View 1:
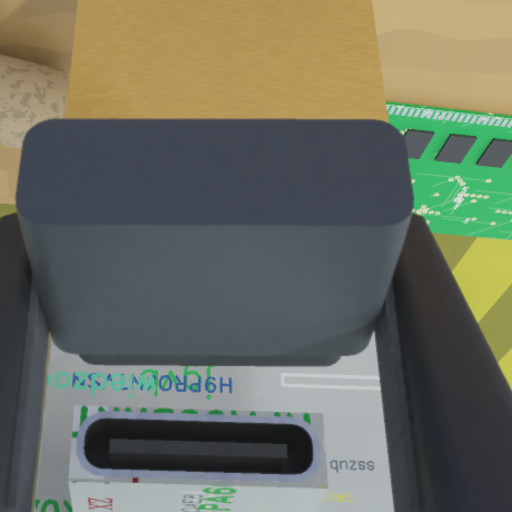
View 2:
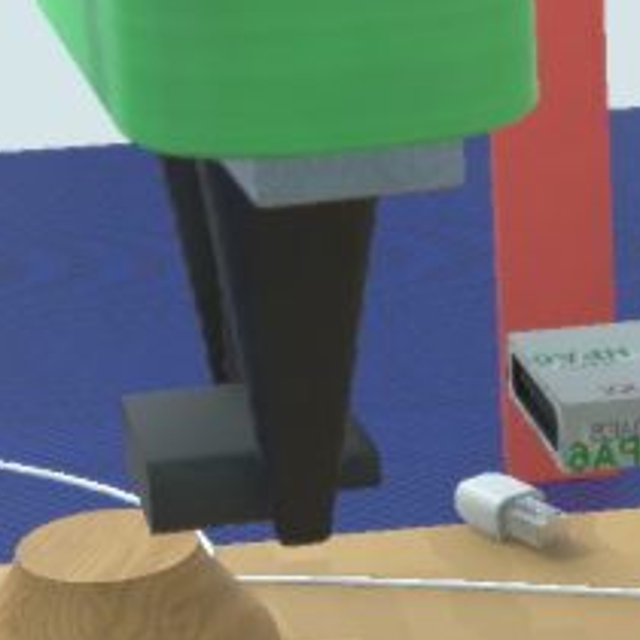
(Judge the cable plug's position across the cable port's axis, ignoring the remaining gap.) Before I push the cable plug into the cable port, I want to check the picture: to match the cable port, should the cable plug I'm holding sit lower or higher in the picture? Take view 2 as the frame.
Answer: higher
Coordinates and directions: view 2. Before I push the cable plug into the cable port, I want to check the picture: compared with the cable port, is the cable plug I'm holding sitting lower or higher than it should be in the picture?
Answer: lower
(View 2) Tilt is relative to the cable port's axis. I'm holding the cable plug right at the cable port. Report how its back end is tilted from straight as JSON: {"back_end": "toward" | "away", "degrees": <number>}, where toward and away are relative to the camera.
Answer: {"back_end": "toward", "degrees": 3}
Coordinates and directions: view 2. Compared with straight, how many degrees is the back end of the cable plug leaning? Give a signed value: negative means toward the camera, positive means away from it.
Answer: -3°
